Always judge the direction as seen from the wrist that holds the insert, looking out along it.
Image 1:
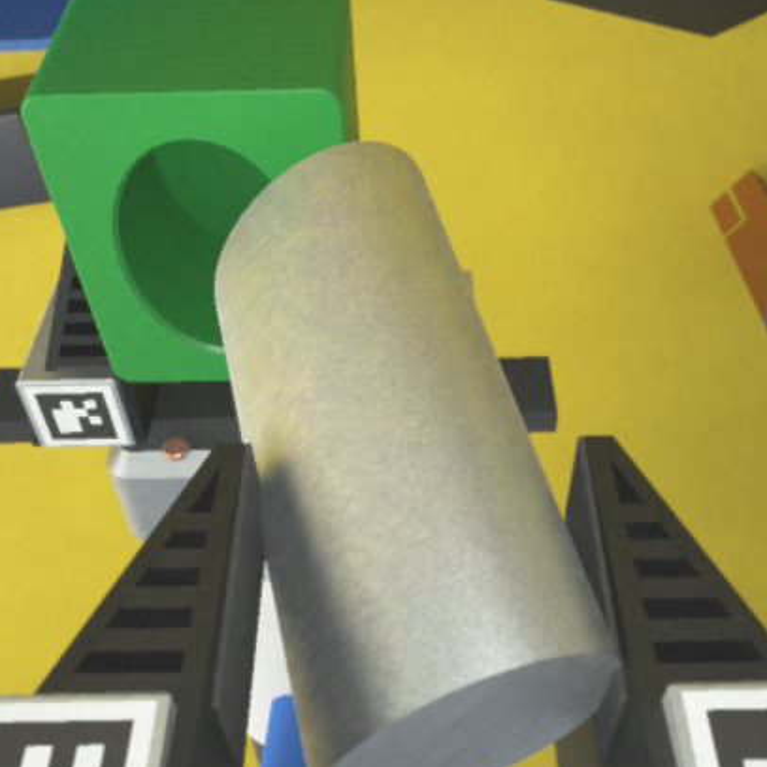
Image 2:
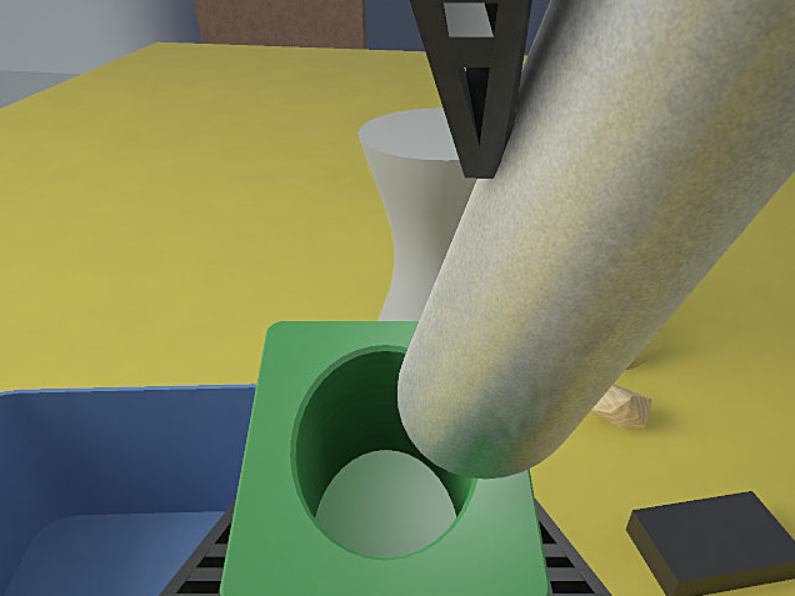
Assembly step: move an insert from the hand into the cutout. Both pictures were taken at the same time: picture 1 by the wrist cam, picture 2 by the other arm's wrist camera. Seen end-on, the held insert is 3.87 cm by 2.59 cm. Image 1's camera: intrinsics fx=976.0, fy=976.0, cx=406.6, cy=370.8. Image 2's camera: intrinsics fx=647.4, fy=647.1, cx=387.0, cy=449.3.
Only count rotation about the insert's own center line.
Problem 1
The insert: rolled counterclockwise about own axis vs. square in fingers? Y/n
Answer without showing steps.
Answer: No
